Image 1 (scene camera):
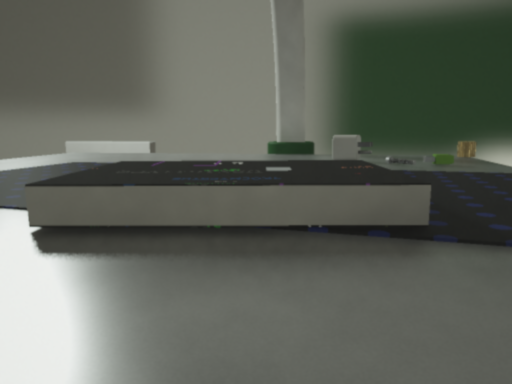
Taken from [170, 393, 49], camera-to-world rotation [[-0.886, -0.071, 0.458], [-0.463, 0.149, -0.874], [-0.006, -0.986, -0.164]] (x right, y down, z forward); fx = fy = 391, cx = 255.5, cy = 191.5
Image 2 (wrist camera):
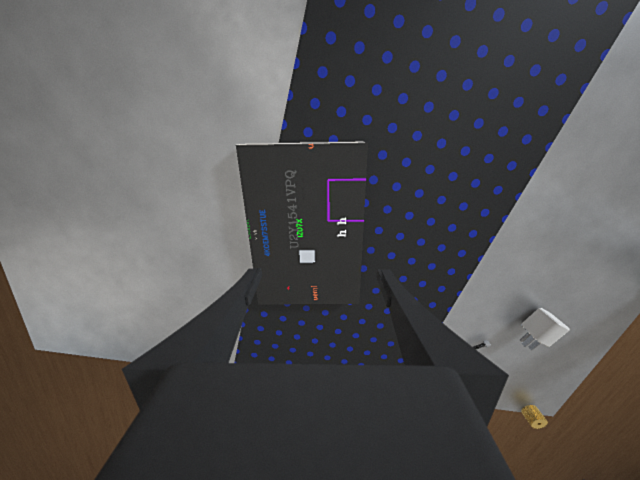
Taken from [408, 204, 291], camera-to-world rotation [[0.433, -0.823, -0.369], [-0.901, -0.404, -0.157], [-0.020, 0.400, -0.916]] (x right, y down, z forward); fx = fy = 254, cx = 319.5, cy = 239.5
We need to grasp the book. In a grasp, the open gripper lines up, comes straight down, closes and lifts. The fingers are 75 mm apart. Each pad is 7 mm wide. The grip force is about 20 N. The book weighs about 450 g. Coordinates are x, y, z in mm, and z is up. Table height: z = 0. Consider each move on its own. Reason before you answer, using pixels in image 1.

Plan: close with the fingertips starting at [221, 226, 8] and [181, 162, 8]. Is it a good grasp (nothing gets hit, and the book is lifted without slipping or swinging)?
Open fingertips: [326, 217] and [433, 201]
Their height above the table: 8 mm
Way in: clear.
The fingers overlap it by 14 mm from their tips.
They meet a corner or a slope.
That's too steep for friction to hold.
Answer: No

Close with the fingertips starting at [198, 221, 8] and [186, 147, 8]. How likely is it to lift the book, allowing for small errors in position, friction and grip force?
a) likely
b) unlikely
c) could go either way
Open fingertips: [381, 221] and [425, 196]
Their height above the table: 8 mm
Way in: clear.
The fingers overlap it by 14 mm from their tips.
They meet a corner or a slope.
That's too steep for friction to hold.
Answer: b
